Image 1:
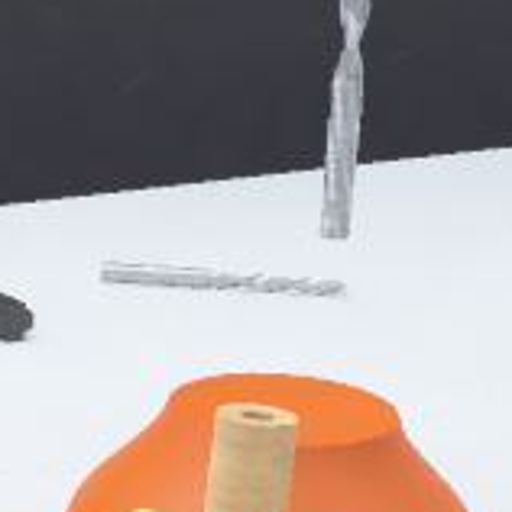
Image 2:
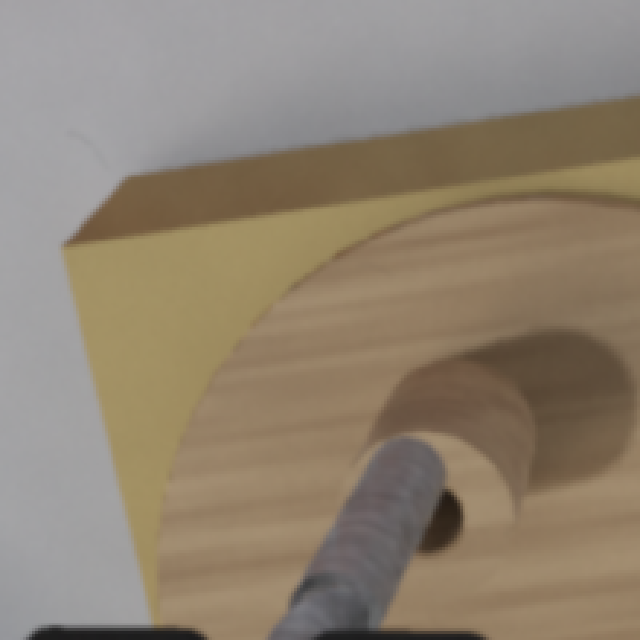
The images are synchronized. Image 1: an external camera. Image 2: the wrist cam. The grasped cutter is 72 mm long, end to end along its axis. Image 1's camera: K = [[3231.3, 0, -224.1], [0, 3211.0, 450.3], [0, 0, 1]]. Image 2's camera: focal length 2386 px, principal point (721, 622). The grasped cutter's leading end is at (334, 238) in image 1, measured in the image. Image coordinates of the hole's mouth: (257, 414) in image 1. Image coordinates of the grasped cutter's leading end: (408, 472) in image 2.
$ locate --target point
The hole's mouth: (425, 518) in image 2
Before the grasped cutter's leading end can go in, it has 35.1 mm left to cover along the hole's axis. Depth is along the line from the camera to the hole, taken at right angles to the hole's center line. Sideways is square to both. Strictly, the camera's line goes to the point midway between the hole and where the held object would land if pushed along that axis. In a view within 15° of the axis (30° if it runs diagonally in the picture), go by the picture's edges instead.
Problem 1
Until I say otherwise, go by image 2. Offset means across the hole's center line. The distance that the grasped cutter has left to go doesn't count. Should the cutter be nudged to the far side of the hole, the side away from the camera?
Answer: Yes
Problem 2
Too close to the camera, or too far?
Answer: Too close.
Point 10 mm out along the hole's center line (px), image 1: (263, 366)
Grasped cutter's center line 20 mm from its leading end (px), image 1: (343, 137)
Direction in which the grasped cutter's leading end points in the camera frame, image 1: [-0.04, 0.96, 0.26]
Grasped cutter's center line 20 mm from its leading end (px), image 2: (365, 556)
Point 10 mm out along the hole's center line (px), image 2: (413, 551)
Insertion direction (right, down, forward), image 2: [-0.01, -0.33, 0.94]
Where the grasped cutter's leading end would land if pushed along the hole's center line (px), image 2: (455, 366)
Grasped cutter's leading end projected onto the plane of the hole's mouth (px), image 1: (312, 409)
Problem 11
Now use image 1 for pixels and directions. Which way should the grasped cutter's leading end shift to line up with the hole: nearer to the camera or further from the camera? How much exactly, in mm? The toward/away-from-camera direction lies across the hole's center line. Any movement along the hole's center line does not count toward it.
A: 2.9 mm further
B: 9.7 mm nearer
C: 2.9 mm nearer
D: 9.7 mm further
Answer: B
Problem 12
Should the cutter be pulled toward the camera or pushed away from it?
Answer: pulled
